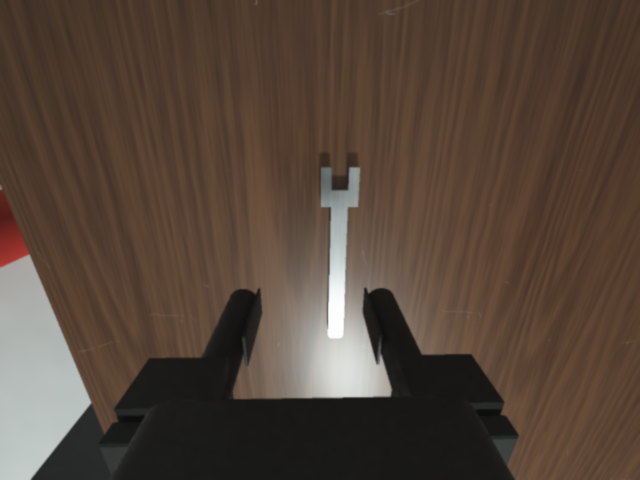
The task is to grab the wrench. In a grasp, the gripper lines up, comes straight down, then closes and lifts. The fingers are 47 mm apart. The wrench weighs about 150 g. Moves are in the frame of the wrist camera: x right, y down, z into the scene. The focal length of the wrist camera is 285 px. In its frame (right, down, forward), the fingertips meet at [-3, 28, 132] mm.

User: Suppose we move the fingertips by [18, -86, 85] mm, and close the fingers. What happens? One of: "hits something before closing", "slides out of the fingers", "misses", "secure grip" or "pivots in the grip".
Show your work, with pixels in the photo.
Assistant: Open fingertips: [308, 162] and [370, 163]
Their height above the table: 5 mm
Way in: clear.
The fingers overlap it by 3 mm from their tips.
Width at the pads: 29 mm
Once gripped, the pads press on it head-on.
Weight: about 150 g
Center of mass: [337, 253], 72 mm horizontally from the middle of where it's gripped
The pads can hold that.
Answer: secure grip

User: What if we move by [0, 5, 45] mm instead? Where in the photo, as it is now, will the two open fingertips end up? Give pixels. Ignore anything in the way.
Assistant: [276, 293] and [352, 292]

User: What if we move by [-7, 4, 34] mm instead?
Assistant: [260, 294] and [341, 293]

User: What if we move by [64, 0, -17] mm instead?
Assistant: [412, 309] and [527, 308]

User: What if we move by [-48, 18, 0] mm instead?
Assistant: [158, 339] and [260, 338]
